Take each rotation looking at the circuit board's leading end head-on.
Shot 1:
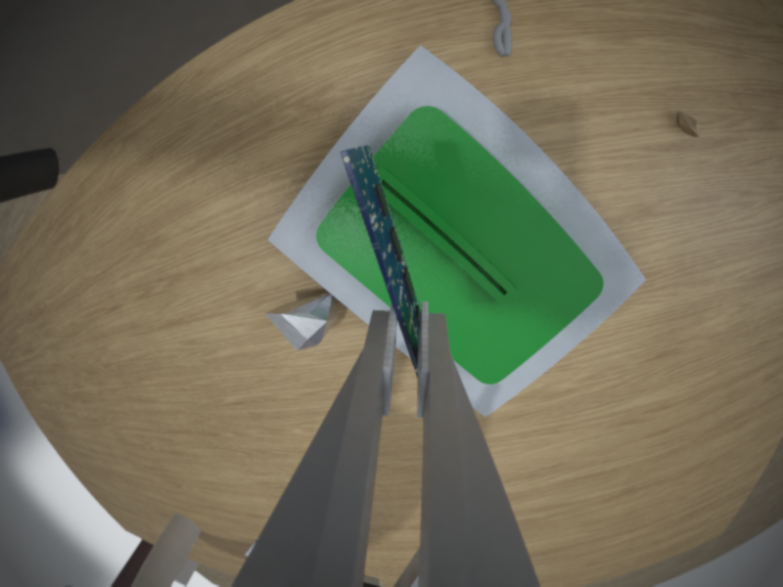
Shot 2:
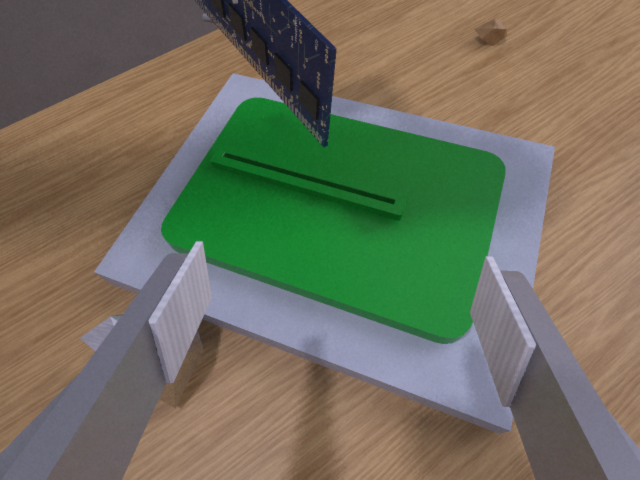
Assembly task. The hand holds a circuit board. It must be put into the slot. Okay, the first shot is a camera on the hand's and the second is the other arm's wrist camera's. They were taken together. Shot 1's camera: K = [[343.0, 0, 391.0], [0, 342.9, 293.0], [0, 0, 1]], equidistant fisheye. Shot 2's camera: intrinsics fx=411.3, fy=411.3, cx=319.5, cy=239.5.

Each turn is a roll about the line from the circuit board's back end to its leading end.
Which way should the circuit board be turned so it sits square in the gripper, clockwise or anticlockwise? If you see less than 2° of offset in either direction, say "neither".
anticlockwise

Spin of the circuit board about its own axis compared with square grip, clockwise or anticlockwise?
clockwise
